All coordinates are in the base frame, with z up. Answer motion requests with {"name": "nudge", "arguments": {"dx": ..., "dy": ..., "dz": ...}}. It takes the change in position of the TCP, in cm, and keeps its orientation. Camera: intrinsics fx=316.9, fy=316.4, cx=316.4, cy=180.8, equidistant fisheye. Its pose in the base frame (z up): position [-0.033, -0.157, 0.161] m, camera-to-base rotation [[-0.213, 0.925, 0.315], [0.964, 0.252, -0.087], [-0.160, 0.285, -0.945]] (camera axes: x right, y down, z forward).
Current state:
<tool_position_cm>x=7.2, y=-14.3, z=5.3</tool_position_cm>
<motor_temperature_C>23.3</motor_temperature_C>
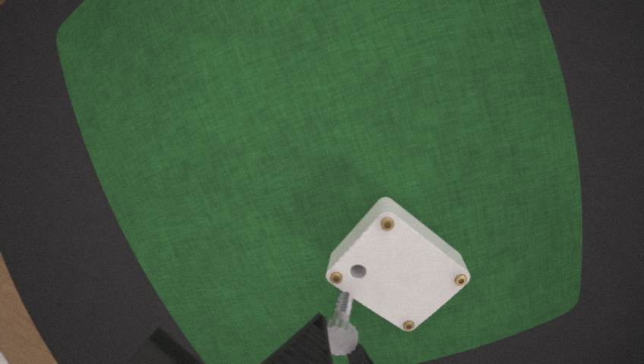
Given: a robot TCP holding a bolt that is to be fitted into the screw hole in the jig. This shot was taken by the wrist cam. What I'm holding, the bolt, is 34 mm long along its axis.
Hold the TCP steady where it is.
{"name": "nudge", "arguments": {"dx": 0.0, "dy": 0.0, "dz": 0.0}}
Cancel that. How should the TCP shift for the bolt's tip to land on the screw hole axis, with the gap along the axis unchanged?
{"name": "nudge", "arguments": {"dx": -1.5, "dy": 0.2, "dz": 0.0}}
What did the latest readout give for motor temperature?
23.3 C
